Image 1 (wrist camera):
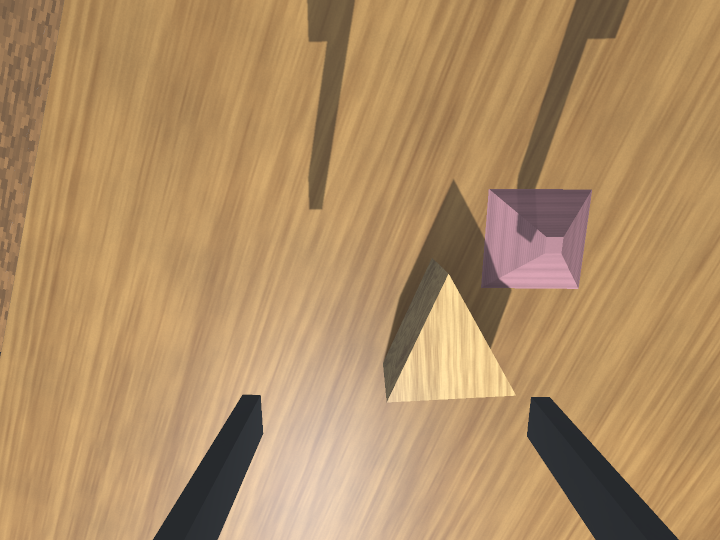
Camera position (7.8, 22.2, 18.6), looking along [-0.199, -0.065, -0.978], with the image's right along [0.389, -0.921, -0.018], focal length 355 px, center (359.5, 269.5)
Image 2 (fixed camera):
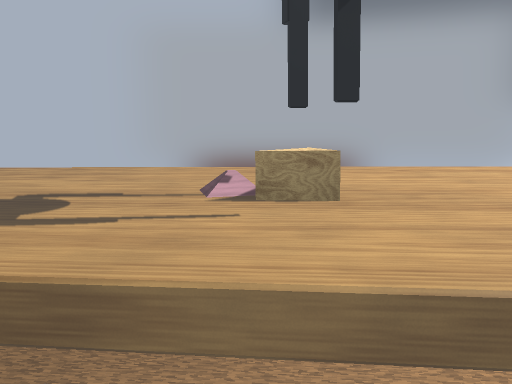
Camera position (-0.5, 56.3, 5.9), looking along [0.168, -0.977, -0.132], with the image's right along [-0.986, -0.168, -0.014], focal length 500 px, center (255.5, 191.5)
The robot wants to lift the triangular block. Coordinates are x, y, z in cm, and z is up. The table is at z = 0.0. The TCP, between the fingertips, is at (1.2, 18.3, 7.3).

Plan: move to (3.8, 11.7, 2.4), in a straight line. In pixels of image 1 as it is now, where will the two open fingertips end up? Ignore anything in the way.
(434, 356) and (628, 357)

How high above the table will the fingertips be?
2.4 cm

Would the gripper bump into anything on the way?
Yes

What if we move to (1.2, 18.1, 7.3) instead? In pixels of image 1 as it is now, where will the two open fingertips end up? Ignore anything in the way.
(266, 414) and (531, 416)

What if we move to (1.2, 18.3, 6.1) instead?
(271, 394) and (513, 395)
